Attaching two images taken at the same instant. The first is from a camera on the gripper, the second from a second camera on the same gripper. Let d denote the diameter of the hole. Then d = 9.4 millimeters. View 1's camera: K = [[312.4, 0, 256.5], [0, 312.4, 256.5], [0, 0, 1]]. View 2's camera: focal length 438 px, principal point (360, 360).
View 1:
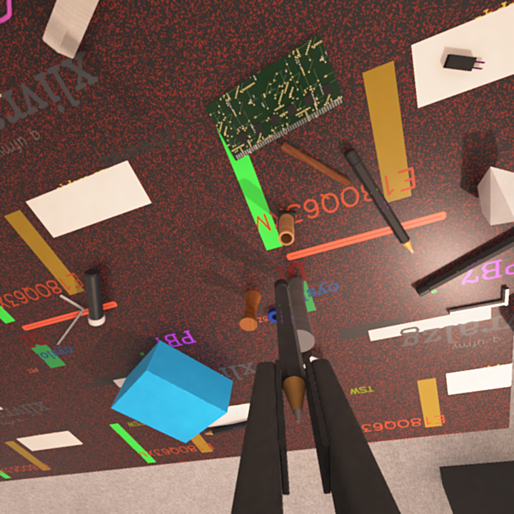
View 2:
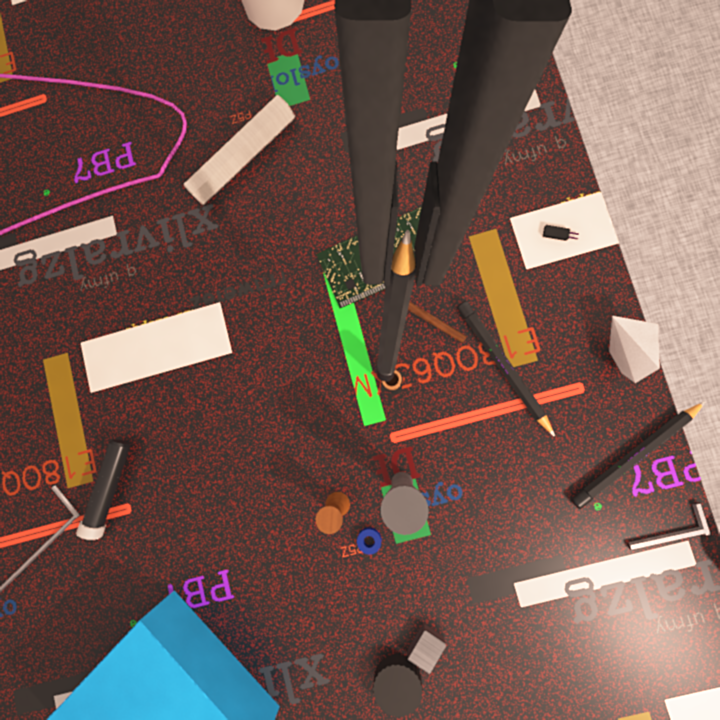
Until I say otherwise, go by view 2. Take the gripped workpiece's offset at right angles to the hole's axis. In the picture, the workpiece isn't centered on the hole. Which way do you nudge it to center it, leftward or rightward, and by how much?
Rightward, 3.0 mm

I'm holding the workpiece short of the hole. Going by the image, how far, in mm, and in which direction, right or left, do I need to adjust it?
3.0 mm, right

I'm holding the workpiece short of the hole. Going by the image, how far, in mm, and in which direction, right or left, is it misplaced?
3.0 mm, left

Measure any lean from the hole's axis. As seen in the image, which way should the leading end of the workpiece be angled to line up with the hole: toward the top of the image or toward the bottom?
top

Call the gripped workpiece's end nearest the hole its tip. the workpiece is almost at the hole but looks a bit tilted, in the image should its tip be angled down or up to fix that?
its tip should be angled up.

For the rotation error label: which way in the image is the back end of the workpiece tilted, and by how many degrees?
Right, 4°
